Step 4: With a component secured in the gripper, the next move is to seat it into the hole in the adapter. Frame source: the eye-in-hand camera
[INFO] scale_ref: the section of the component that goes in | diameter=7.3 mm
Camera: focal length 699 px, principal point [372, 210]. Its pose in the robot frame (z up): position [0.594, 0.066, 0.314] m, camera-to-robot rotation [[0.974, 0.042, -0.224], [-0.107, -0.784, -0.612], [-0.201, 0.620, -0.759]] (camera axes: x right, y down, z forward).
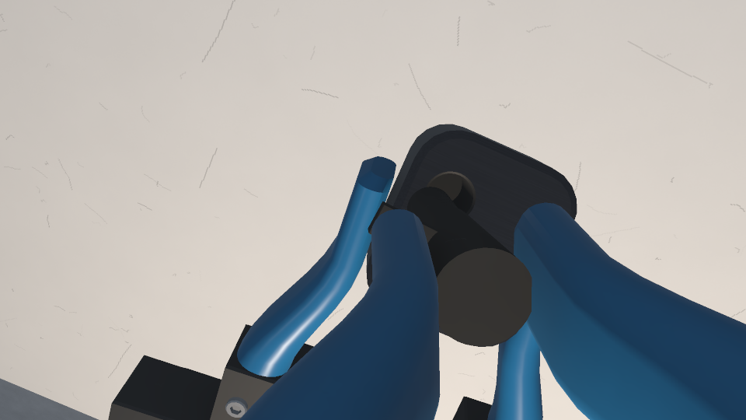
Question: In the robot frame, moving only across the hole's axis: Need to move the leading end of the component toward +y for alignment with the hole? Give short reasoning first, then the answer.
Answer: Move to the right ≈ 3.4 mm, along [0.97, -0.11, -0.20]
Move toward the bottom of the picture ≈ -1.5 mm, along [0.00, -0.88, 0.47]
y: 3.4 × -0.11 + -1.5 × -0.88 = 0.9 mm
=> Yes

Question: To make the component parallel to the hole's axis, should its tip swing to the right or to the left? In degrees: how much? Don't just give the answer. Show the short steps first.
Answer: Tip at [429, 208]
30 mm back along its center line: [466, 270]
If it were straight, that would be at [449, 256]
The difference has a component of 17.9 px to the right
At about 8.5 px/mm, that's 17.9 / 8.5 = 2.1 mm
Its rear end leans asin(2.1 / 30) = 4° that way, so its tip points to the left
=> Right, 4 degrees

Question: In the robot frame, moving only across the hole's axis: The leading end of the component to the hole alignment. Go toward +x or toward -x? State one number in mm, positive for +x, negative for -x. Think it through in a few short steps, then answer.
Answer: Move to the right ≈ 3.4 mm, along [0.97, -0.11, -0.20]
Move toward the bottom of the picture ≈ -1.5 mm, along [0.00, -0.88, 0.47]
x: 3.4 × 0.97 + -1.5 × 0.0 = 3.3 mm
=> 3.3

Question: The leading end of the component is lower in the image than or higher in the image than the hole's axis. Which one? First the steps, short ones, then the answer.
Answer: Tip at [429, 208], hole at [449, 197]
Gap along the axis ≈ 2.1 mm
Pushed straight in, it lands at [428, 206]
Its miss has a component of 8.9 px toward the bottom of the picture
Scale that way ≈ 6.07 px/mm
Offset = 8.9 / 6.07 = 1.5 mm
=> Lower

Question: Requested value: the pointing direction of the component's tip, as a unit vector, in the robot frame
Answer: [-0.29, -0.39, -0.87]

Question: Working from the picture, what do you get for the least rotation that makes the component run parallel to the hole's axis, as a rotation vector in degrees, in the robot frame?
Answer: [-3, -3, 3]

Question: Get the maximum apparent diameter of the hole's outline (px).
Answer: 48 px

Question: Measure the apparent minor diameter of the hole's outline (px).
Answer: 46 px

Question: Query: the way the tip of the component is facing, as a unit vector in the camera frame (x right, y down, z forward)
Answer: [-0.07, -0.25, 0.97]

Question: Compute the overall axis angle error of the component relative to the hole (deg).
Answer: 5 degrees
